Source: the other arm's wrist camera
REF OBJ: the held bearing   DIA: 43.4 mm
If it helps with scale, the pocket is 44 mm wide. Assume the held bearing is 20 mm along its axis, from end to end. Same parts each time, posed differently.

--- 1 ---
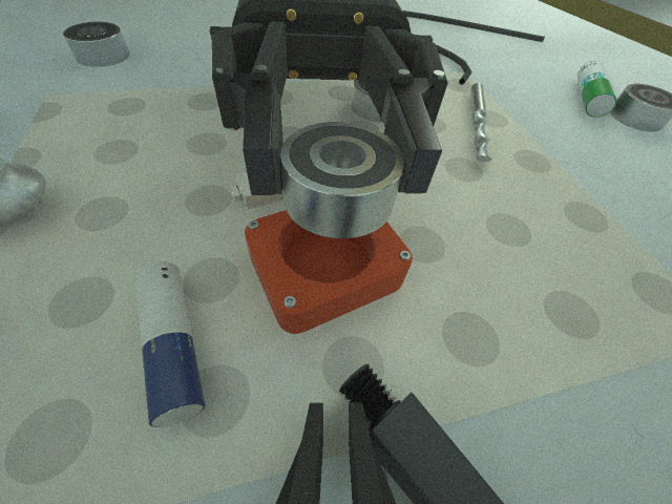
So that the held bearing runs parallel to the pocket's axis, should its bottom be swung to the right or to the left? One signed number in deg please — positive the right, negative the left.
0
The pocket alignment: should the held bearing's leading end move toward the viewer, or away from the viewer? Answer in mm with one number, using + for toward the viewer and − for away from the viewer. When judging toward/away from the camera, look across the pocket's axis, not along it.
-2
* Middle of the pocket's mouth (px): (327, 241)
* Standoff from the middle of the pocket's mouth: 30 mm

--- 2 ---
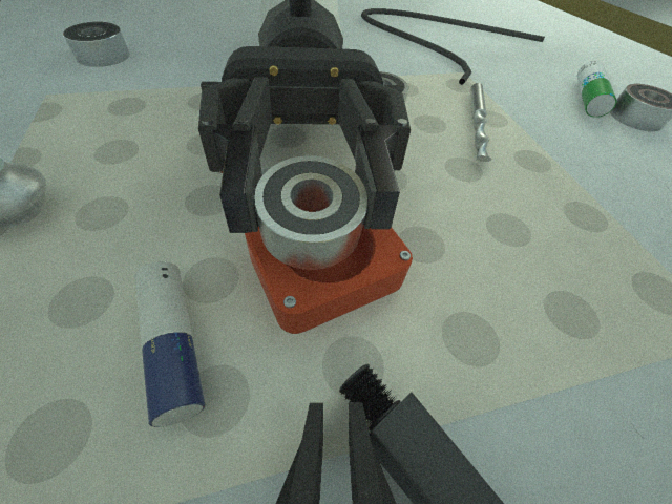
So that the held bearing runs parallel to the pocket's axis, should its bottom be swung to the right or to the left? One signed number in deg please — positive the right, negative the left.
1
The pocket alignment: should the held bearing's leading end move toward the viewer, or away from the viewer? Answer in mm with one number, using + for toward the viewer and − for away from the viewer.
-2
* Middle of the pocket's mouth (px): (327, 241)
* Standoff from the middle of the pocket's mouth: 13 mm

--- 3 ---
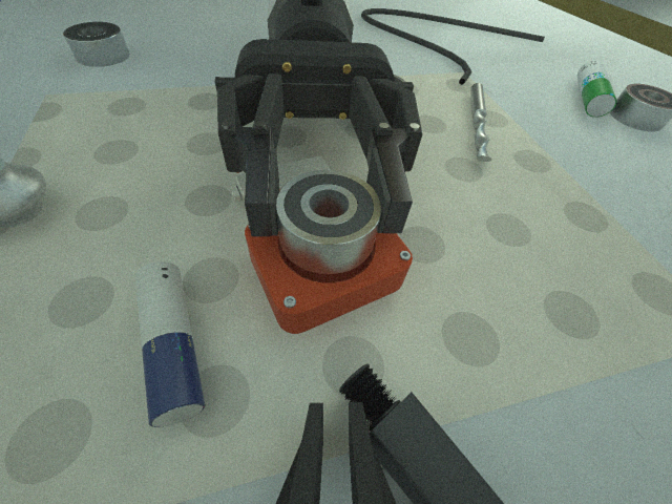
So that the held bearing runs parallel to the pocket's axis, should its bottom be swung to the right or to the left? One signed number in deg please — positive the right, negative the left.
0
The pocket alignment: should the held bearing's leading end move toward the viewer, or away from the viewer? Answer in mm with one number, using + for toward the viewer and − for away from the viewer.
0
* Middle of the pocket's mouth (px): (327, 241)
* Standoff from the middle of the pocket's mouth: 5 mm

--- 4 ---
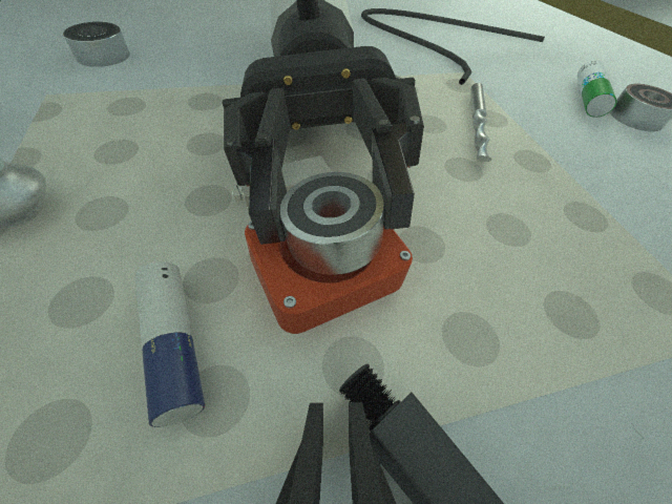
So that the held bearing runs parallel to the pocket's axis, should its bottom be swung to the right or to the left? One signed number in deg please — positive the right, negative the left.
-8
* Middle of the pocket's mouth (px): (327, 241)
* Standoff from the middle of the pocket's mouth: 5 mm

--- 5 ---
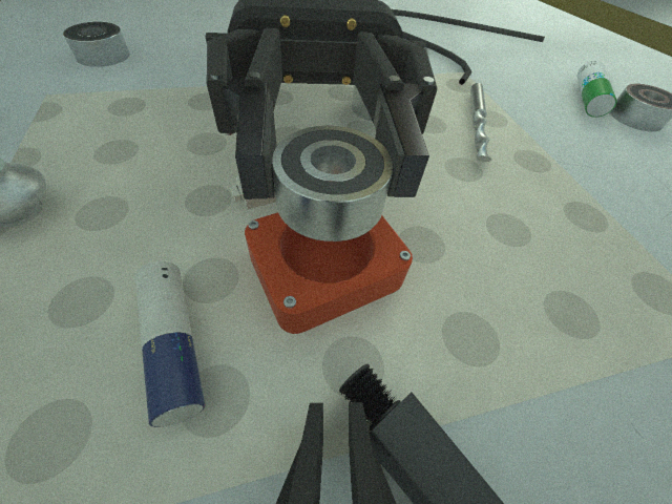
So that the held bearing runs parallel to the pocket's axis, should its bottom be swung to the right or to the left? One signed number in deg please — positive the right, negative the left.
0
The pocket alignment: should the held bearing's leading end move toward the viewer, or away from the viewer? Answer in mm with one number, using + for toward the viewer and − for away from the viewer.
0
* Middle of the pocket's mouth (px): (327, 241)
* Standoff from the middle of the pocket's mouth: 27 mm

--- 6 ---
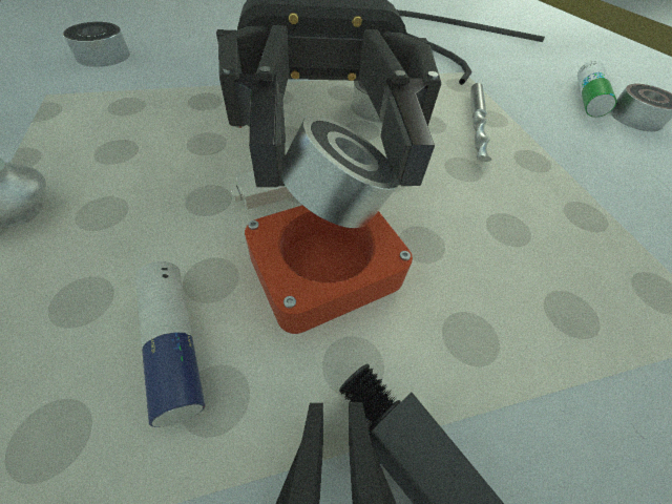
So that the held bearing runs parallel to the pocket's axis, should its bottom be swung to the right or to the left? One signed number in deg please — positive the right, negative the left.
26
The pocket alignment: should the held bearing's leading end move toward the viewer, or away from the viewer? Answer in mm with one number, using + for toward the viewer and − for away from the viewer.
6
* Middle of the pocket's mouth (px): (327, 241)
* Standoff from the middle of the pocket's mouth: 27 mm

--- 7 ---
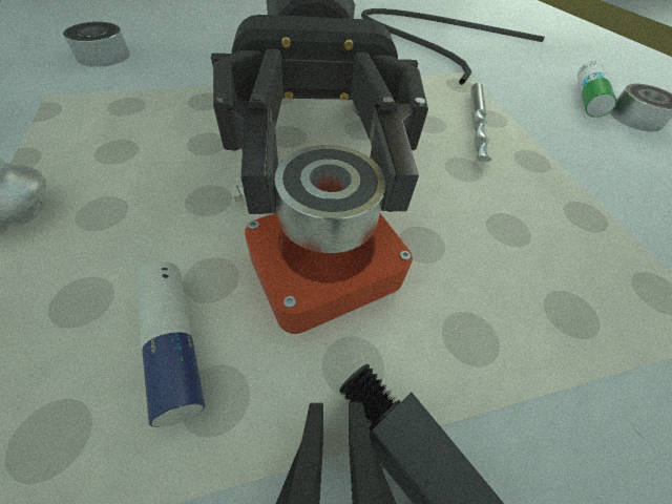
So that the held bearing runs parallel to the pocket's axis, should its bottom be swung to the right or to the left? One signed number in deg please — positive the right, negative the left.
0
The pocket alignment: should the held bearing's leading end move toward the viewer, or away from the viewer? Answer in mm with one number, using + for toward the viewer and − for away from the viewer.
3
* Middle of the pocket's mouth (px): (327, 241)
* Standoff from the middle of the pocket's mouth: 16 mm

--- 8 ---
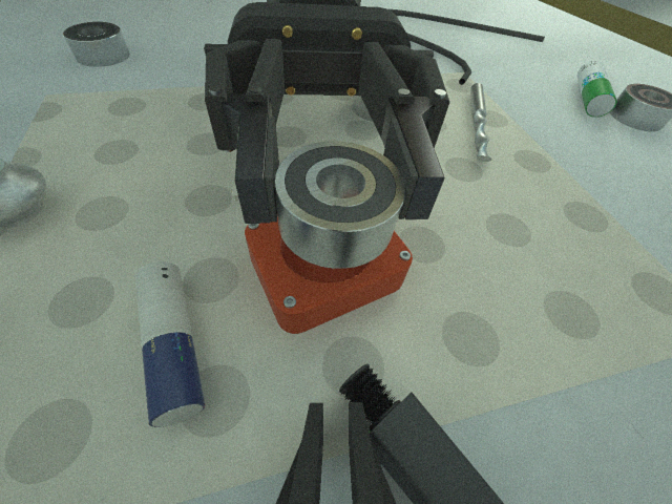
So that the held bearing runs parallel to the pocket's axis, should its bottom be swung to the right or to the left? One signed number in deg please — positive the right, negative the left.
1
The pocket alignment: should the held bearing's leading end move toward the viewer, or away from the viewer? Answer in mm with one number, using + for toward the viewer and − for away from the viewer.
-12
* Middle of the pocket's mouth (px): (327, 241)
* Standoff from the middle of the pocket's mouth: 28 mm
